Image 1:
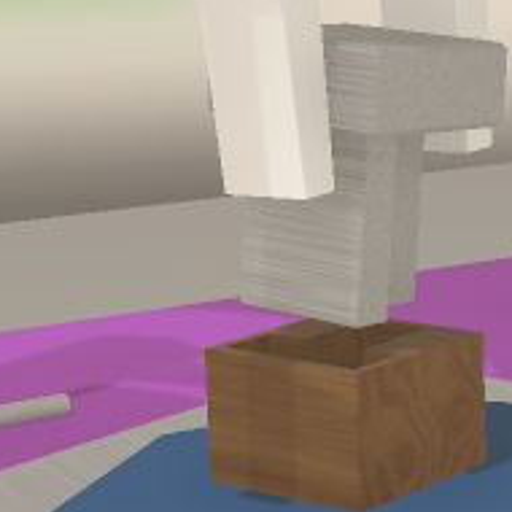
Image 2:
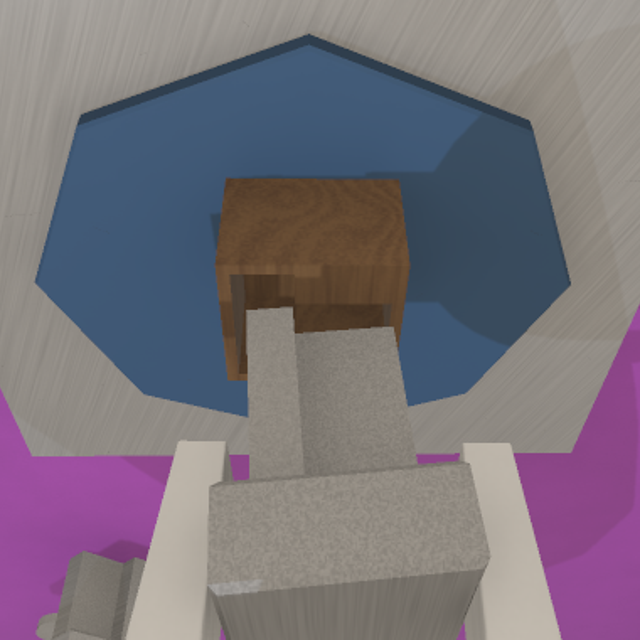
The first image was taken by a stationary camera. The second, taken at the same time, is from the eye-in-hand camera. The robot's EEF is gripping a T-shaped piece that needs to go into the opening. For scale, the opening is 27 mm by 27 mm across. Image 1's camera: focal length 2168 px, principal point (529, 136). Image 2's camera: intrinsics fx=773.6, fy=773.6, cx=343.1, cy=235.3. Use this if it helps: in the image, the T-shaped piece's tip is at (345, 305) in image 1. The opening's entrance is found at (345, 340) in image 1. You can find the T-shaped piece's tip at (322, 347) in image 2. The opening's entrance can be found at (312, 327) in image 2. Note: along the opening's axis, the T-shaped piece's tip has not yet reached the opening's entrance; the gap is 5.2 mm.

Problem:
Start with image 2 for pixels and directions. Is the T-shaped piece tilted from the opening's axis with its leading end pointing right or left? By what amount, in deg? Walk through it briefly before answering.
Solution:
Leading end at (322, 347)
30 mm back along its center line: (339, 522)
If it were straight, that would be at (324, 517)
The difference has a component of 15.1 px right
At about 7.04 px/mm, that's 15.1 / 7.04 = 2.1 mm
Its tail end leans asin(2.1 / 30) = 4° that way, so its leading end points left
So: left, 4°

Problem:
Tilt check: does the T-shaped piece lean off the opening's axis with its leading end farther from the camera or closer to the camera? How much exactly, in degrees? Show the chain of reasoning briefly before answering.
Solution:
If it were straight, the T-shaped piece would be seen about 52° from end-on
It's seen about 56° from end-on
Its tail end leans 56 - 52 = 4° farther from the camera, so its leading end points closer to the camera
So: closer, 4°

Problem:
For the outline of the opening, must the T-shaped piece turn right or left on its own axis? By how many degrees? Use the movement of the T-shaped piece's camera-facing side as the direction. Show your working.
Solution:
Across its leading end, its midline runs from (251, 352) to (391, 342)
Matched to the opening, that would run from (251, 351) to (391, 343)
So it's rolled about 2° left
So: right, 2°
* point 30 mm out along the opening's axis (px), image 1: (338, 154)
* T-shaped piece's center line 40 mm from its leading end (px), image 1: (360, 56)
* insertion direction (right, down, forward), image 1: [0.02, 0.99, 0.14]
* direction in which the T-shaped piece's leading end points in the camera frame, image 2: [-0.10, -0.73, 0.67]
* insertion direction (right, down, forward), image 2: [-0.03, -0.70, 0.72]
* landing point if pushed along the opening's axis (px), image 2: (322, 323)
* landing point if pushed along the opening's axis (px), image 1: (346, 337)
